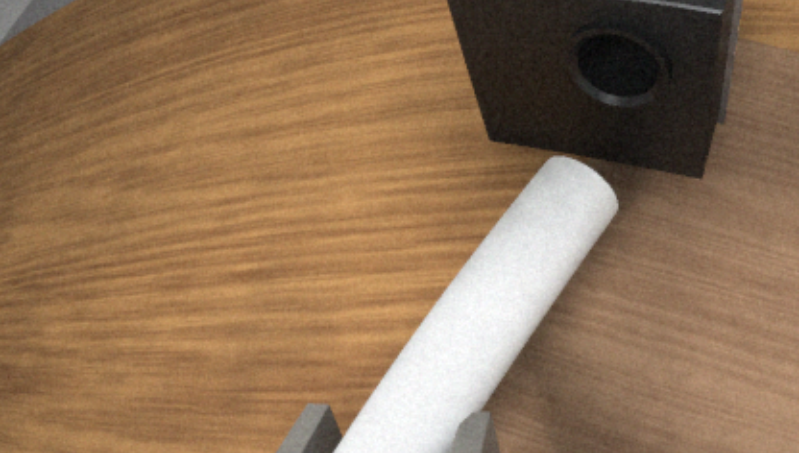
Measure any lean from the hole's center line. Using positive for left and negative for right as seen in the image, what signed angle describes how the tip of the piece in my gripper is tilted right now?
-14°
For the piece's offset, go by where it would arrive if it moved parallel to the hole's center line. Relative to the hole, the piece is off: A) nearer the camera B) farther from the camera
B
